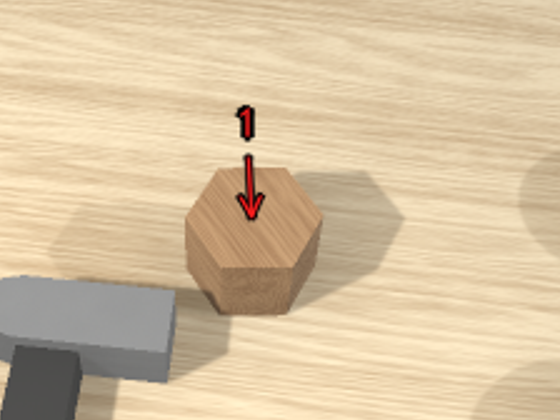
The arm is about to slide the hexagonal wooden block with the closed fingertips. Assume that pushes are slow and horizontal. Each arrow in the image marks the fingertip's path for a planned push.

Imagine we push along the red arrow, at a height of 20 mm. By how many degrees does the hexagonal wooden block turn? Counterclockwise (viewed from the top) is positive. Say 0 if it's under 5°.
0
